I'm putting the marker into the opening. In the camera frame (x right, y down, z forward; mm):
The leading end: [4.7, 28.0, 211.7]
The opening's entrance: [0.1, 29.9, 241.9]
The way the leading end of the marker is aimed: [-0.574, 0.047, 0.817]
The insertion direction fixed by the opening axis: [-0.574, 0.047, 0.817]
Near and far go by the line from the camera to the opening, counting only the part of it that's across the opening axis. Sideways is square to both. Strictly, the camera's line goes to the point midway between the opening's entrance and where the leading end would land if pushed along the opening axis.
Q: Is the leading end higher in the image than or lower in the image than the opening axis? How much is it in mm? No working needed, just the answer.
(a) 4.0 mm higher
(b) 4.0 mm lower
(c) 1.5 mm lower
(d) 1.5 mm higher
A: c

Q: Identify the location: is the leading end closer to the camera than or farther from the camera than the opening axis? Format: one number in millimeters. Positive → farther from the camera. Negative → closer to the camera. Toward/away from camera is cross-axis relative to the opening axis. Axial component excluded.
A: -13.5

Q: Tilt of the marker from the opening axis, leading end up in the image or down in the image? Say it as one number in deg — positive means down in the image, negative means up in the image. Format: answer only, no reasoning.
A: 0
